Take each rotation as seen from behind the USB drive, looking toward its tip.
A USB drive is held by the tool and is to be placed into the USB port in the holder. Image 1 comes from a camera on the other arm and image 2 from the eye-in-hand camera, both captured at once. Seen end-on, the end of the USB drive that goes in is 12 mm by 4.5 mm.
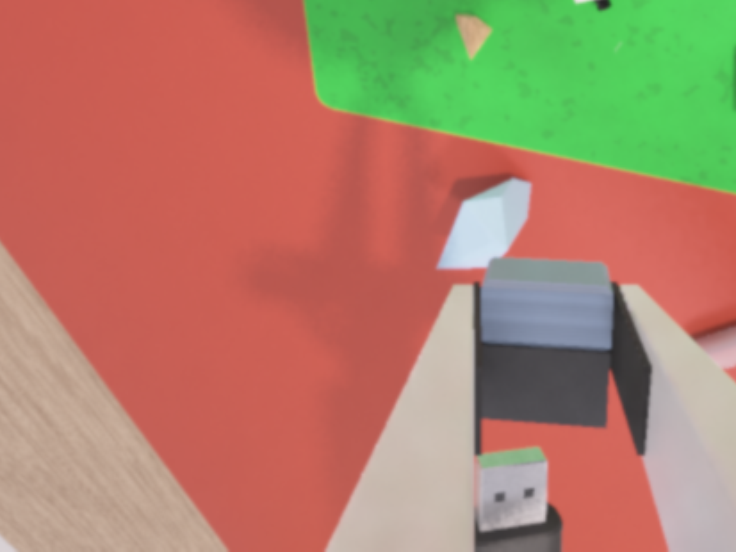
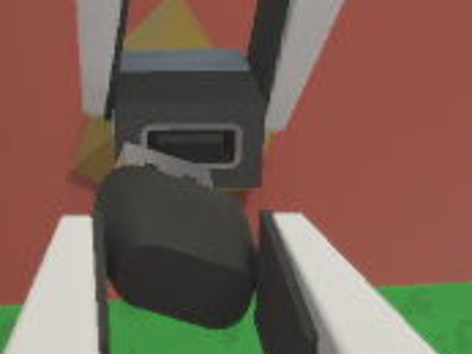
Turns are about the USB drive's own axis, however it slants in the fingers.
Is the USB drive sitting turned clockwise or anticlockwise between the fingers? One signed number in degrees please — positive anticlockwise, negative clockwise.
-20
